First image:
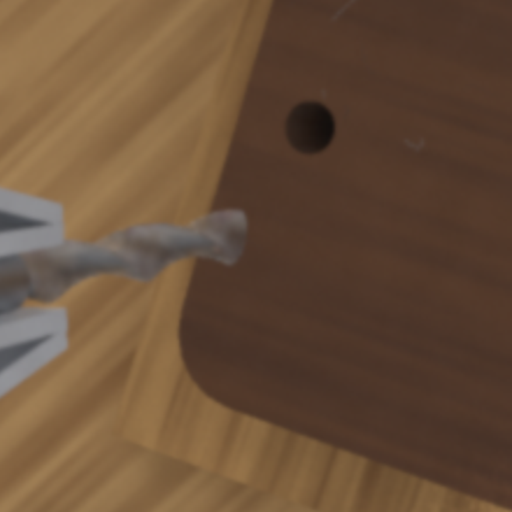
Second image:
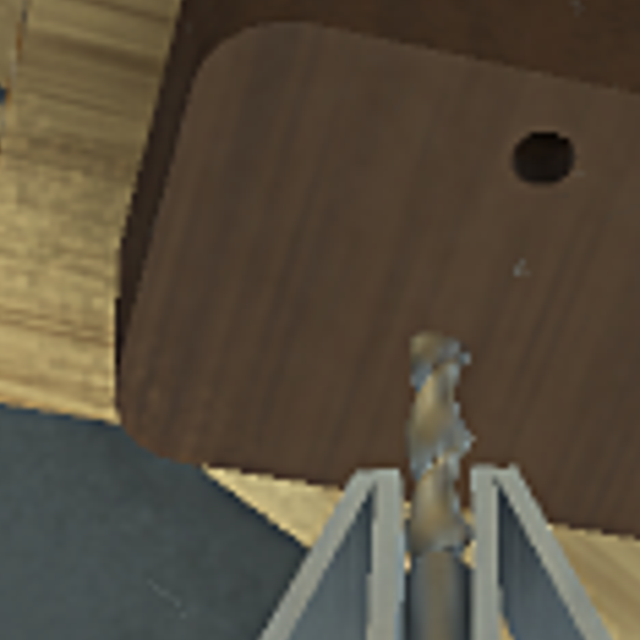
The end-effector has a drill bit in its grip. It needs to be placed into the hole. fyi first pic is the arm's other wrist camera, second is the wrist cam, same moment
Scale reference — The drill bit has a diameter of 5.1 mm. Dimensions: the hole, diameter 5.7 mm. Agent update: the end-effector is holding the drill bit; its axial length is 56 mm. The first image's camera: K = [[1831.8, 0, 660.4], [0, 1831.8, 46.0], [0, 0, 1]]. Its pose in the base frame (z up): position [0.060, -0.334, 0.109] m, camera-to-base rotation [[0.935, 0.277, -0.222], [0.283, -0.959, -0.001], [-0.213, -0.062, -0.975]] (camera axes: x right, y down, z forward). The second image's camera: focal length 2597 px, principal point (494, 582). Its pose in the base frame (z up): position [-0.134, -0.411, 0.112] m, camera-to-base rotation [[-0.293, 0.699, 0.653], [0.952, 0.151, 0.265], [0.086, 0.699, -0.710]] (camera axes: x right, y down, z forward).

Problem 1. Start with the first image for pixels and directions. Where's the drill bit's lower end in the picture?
(235, 235)
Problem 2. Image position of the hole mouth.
(309, 127)
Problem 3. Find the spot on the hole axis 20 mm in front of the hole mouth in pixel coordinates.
(225, 123)
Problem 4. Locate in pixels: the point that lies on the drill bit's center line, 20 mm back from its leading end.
(99, 261)
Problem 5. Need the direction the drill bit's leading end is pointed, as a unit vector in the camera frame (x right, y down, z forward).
[0.35, -0.01, 0.94]
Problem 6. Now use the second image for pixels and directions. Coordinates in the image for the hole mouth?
(543, 158)
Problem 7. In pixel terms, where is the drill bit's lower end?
(440, 346)
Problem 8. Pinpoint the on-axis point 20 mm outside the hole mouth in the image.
(567, 304)
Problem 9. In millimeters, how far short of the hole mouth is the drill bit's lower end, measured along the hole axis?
22 mm
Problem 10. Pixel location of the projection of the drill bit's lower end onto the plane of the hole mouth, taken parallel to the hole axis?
(422, 184)
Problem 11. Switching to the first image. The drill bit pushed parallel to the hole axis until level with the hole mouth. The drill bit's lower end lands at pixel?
(327, 227)
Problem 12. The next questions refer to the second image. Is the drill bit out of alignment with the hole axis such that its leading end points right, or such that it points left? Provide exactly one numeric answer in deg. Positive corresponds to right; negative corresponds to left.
+3
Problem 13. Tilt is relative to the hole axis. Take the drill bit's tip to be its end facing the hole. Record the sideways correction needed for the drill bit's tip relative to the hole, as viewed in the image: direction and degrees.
Left, 3°
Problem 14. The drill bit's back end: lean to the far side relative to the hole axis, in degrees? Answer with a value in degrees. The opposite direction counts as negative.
-9
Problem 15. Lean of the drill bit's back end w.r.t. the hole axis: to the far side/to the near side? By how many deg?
near side, 9 degrees
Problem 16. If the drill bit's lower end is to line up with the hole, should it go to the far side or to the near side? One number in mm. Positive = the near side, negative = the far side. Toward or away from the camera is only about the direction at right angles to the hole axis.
+1
